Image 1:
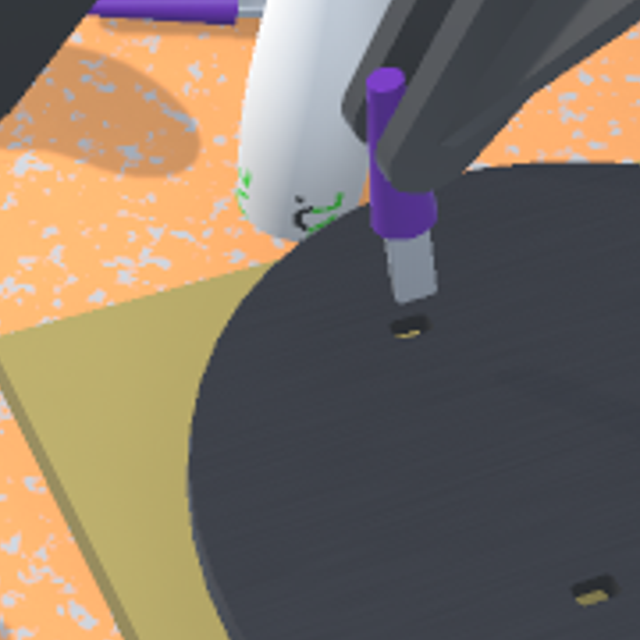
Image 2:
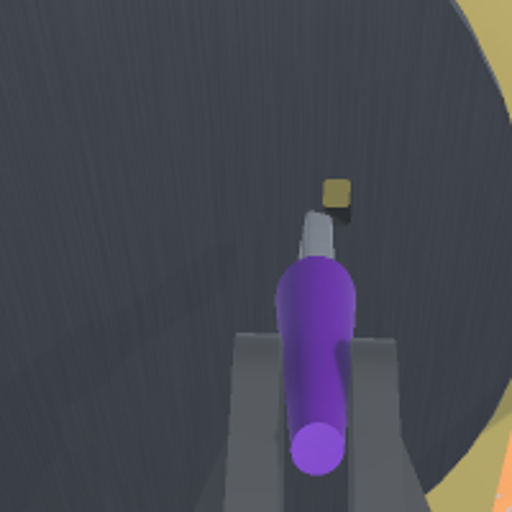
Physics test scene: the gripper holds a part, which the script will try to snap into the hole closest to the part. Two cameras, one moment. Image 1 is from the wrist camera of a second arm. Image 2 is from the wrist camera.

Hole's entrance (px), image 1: [411, 326]
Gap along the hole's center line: 11.2 mm
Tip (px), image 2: [315, 238]
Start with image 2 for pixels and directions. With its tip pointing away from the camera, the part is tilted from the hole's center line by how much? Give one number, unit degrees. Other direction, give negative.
16
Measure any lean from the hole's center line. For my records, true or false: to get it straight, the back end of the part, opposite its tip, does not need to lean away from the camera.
False
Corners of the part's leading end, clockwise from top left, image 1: [391, 289], [431, 277], [438, 292], [398, 305]
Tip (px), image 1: [415, 291]
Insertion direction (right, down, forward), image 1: [0.00, 0.68, 0.74]
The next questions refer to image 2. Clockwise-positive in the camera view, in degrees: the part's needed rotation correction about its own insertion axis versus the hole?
-10°
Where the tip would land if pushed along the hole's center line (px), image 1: [401, 346]
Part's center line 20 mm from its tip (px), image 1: [402, 201]
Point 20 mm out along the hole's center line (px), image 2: [345, 316]
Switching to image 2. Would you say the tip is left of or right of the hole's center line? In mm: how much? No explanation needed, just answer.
Left, 2.7 mm
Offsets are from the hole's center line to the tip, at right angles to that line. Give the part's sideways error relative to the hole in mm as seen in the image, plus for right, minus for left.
-2.7 mm
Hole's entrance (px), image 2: [337, 203]
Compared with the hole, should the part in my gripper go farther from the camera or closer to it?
It should go farther from the camera.
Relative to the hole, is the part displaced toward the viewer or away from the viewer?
Toward the viewer
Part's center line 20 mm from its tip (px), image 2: [316, 314]
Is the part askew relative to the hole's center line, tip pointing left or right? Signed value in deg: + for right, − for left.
0
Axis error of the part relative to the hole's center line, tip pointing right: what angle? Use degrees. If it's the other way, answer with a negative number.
0
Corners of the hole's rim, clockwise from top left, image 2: [323, 178], [352, 179], [350, 226], [322, 225]
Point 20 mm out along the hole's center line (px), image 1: [435, 225]
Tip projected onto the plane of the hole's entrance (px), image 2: [312, 177]
